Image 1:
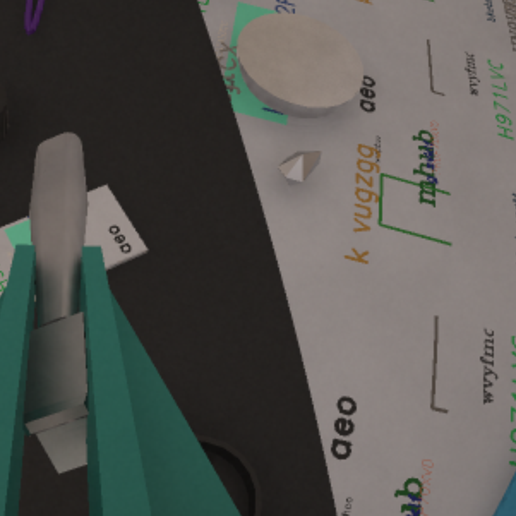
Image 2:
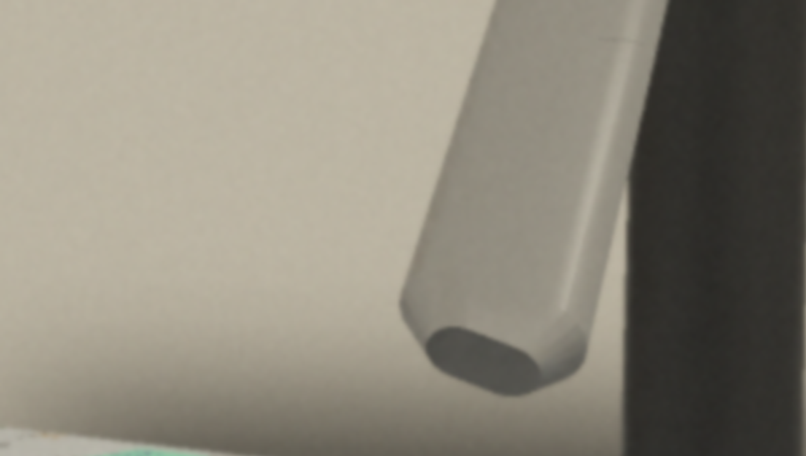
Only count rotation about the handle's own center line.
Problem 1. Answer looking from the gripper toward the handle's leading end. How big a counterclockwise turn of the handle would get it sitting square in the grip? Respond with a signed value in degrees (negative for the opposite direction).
-24
